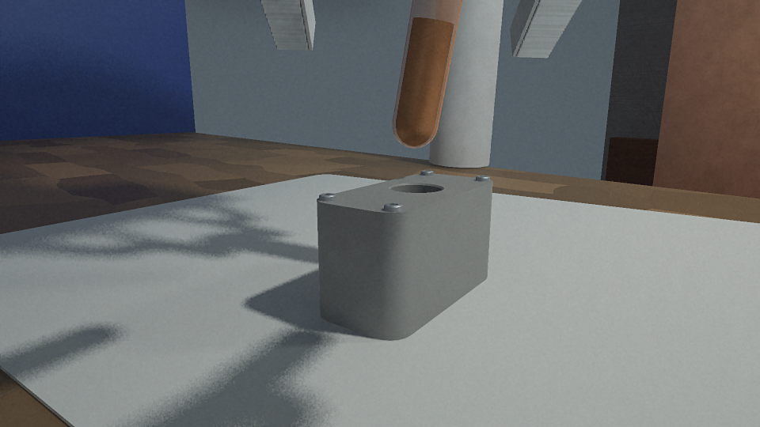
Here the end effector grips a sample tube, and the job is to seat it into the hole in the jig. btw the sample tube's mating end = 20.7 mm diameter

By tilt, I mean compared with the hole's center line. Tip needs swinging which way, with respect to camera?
Toward the camera.
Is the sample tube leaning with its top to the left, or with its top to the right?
Top to the right
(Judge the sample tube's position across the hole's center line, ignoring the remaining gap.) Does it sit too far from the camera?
Yes.
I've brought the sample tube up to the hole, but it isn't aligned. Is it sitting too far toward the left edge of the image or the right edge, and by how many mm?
The left edge, 2.6 mm
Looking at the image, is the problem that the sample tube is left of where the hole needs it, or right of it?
It's left of it.
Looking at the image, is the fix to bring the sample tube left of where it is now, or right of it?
The fix is to bring it right.
